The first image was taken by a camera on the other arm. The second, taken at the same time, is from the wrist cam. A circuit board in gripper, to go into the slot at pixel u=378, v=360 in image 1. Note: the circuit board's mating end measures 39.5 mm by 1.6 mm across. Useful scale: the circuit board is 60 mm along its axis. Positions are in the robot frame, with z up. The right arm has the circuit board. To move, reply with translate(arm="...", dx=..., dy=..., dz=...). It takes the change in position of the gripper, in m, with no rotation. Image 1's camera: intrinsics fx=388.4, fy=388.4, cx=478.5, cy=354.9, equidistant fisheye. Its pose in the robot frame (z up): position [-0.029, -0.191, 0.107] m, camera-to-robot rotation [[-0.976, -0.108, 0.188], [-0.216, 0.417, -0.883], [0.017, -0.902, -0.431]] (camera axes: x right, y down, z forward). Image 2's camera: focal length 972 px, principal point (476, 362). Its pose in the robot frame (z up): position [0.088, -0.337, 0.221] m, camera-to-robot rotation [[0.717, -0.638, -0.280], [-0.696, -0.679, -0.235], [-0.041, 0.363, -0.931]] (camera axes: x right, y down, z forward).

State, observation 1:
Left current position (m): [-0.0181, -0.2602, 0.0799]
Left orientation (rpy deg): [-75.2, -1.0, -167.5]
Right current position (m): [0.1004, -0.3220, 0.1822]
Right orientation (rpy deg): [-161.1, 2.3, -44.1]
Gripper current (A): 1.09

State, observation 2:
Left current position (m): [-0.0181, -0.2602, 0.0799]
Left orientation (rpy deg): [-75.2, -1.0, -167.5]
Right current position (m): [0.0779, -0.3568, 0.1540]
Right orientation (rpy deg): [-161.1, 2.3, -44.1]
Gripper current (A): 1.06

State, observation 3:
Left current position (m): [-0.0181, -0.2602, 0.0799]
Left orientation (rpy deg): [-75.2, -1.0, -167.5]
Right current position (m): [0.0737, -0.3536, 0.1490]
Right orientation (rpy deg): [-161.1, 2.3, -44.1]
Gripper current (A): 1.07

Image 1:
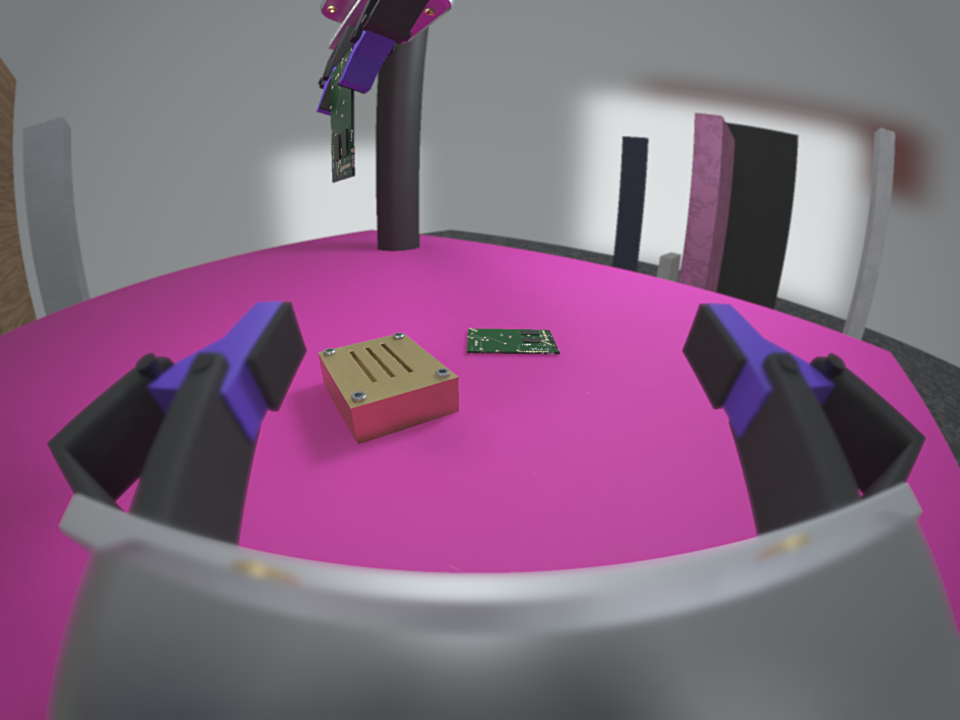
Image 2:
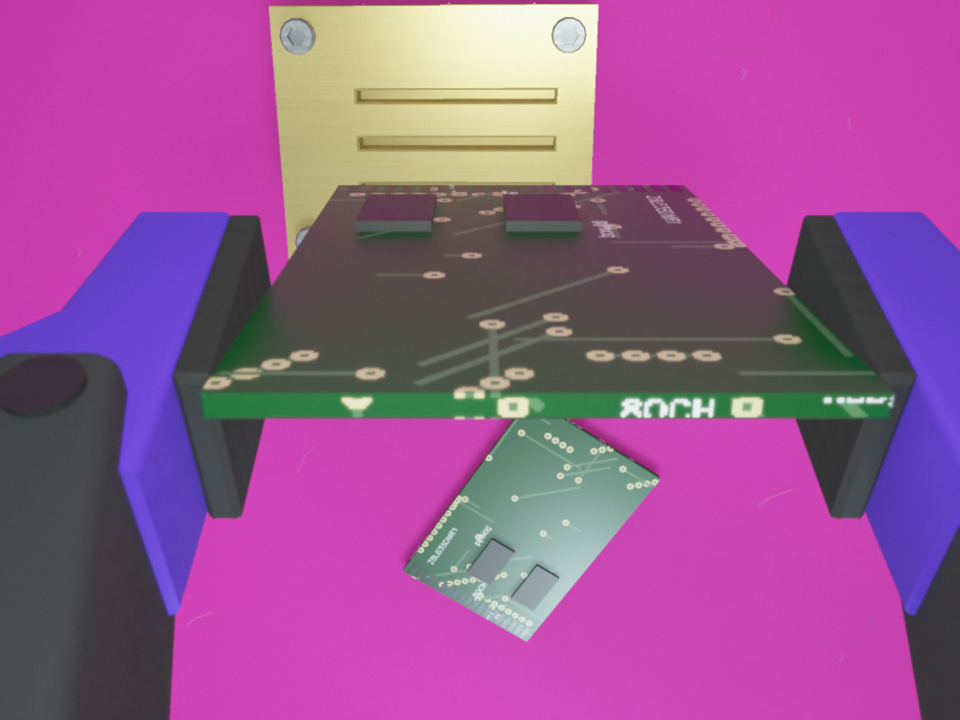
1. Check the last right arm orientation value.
[-161.1, 2.3, -44.1]
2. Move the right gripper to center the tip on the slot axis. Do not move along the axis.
translate(arm="right", dx=-0.0144, dy=0.0022, dz=0.0000)
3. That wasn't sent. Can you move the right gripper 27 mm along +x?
translate(arm="right", dx=0.0270, dy=0.0000, dz=0.0000)
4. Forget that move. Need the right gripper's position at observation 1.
[0.1004, -0.3220, 0.1822]
